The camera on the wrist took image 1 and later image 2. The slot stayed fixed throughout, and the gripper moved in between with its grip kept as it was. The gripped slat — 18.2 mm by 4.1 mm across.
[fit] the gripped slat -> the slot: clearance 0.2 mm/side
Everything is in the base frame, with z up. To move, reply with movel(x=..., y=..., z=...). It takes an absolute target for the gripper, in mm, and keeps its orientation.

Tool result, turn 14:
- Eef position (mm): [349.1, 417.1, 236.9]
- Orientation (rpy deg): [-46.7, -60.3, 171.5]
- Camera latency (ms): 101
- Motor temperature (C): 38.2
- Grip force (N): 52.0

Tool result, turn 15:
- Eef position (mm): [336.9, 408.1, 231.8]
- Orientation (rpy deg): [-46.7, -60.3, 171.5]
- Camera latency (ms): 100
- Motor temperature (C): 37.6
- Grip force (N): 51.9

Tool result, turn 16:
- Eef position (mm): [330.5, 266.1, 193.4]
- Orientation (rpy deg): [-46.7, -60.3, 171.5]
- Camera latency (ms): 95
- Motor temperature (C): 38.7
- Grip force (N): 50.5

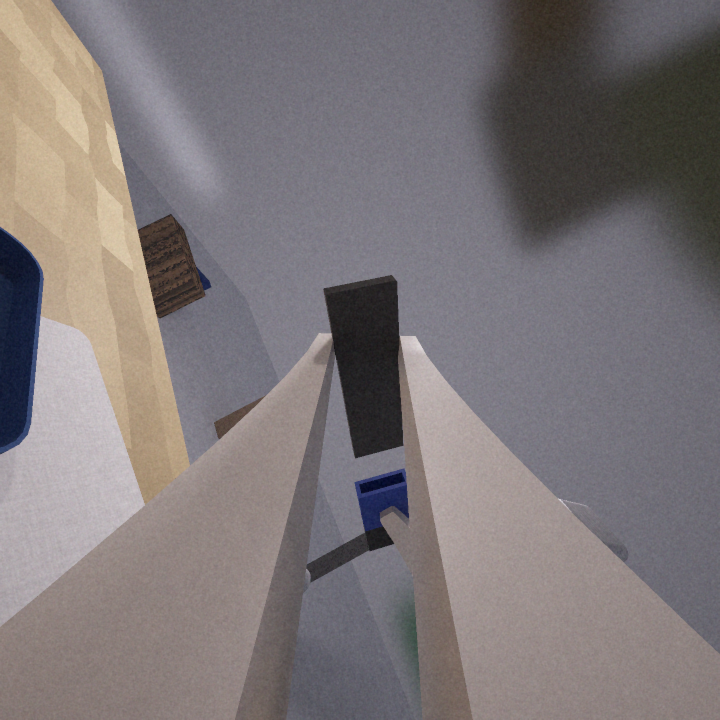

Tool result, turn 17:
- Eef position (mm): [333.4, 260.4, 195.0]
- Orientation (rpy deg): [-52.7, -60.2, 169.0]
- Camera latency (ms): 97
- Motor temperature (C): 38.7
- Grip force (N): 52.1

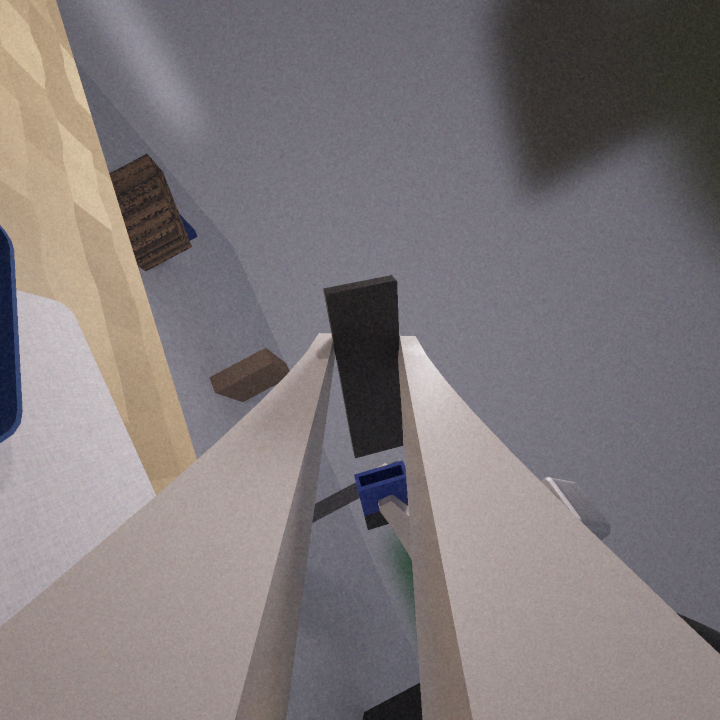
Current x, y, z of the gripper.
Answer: [333.4, 260.4, 195.0]
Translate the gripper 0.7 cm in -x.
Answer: movel(x=326.4, y=260.4, z=195.0)
